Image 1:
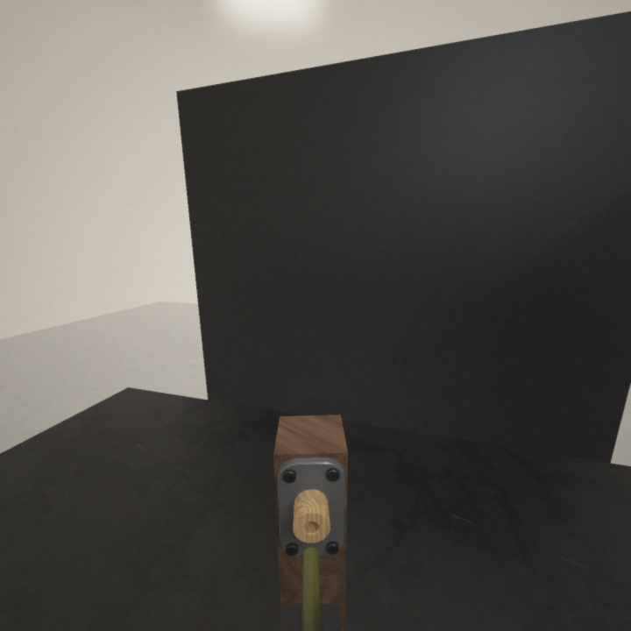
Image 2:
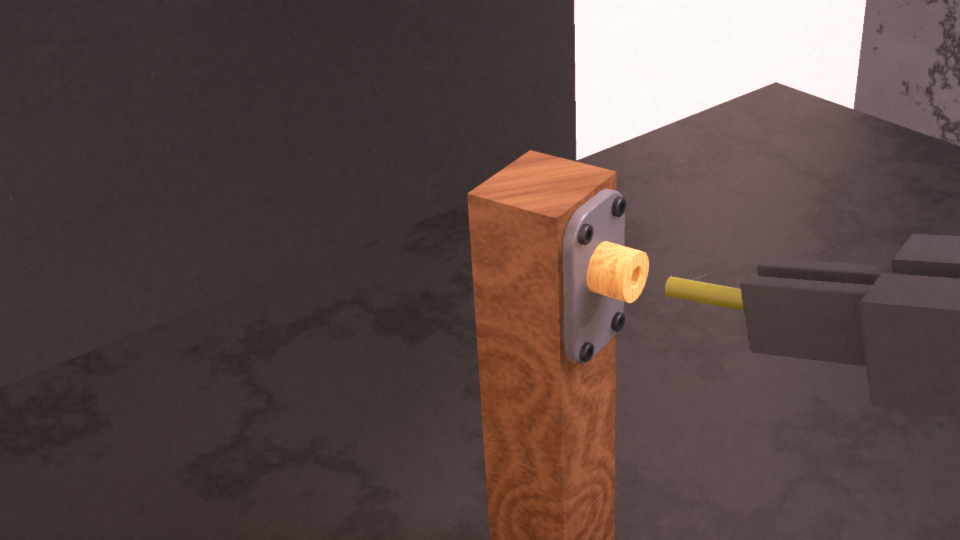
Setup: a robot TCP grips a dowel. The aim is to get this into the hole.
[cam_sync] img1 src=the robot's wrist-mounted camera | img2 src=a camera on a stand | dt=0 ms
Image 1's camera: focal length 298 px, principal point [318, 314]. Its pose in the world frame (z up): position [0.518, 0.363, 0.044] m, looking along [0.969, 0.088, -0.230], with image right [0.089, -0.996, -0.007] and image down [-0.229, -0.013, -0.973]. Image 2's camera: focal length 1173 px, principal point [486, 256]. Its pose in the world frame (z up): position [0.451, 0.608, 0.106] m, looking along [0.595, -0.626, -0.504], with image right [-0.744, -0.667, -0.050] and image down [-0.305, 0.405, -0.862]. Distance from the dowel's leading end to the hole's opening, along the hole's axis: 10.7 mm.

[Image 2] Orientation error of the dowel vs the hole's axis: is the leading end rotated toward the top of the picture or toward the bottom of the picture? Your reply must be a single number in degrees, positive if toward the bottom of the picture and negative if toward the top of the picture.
5

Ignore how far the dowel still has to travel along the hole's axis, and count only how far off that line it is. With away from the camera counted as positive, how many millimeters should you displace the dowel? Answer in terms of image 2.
0.7 mm

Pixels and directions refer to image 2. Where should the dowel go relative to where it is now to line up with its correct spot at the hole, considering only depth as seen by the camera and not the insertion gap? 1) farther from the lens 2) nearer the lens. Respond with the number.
1

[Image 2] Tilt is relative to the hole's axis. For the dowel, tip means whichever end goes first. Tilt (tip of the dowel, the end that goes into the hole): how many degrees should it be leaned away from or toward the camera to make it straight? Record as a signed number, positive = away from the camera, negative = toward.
-4°

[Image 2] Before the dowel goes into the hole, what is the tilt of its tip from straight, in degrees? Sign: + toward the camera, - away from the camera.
-4°
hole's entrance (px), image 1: [311, 528]
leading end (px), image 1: [310, 554]
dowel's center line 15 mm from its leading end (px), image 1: [311, 596]
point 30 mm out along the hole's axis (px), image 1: [312, 618]
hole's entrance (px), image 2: [636, 277]
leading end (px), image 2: [669, 286]
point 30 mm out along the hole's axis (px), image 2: [734, 306]
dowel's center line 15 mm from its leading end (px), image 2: [719, 295]
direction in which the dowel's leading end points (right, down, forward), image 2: [-0.81, -0.15, 0.57]
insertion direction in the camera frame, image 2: [-0.82, -0.25, 0.51]
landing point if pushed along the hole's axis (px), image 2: [635, 276]
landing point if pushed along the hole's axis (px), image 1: [310, 527]

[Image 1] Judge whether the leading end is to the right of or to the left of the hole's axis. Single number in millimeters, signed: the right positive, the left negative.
-0.5
